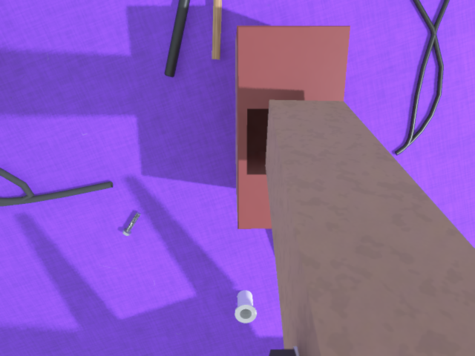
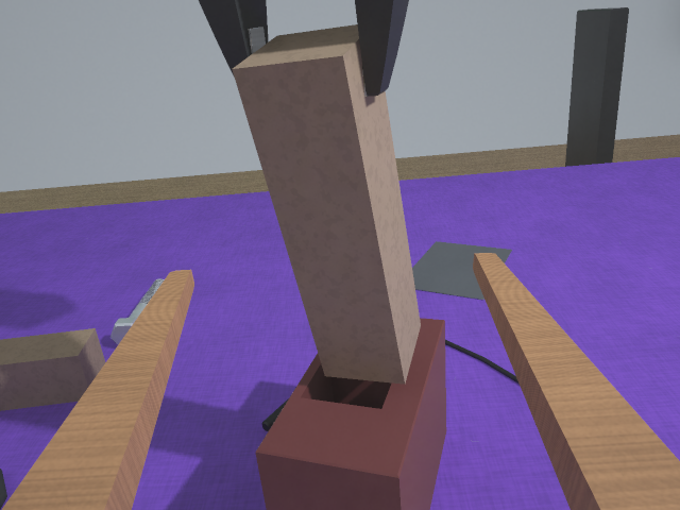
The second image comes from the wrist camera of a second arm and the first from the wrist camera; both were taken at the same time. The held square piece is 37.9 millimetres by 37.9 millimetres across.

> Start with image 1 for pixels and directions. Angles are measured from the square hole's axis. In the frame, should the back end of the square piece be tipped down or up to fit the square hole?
up
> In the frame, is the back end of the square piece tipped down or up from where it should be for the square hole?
down
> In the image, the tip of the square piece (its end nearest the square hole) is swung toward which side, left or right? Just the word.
right
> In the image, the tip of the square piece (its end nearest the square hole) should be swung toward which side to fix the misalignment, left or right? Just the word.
left
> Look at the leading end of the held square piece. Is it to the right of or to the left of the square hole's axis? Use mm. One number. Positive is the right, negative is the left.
+9.9
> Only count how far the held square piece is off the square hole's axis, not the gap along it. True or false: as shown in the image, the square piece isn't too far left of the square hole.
True
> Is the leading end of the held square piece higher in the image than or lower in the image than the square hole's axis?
Higher
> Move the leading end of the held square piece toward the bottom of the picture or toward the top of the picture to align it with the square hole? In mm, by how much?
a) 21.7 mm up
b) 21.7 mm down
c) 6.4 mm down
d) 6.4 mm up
c
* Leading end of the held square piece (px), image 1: [302, 135]
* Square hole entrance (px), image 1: [280, 142]
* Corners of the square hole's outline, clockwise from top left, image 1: [247, 108], [315, 108], [311, 174], [246, 174]
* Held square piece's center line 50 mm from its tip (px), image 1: [320, 181]
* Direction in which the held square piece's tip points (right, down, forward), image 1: [0.03, -0.49, 0.87]
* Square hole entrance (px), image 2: [352, 377]
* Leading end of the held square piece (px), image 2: [374, 350]
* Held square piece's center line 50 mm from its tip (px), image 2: [355, 266]
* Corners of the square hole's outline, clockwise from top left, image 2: [328, 351], [400, 359], [381, 409], [300, 397]
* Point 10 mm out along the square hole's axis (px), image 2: [350, 360]
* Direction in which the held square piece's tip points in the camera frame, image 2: [0.19, 0.81, 0.55]
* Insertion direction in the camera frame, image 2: [0.09, 0.92, 0.39]
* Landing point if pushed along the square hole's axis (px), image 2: [375, 372]
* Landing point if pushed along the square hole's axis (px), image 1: [297, 131]
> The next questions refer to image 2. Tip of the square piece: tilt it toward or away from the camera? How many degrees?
Toward, 10.8°
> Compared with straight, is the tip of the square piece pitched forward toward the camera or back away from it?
The tip is pitched back away from the camera.
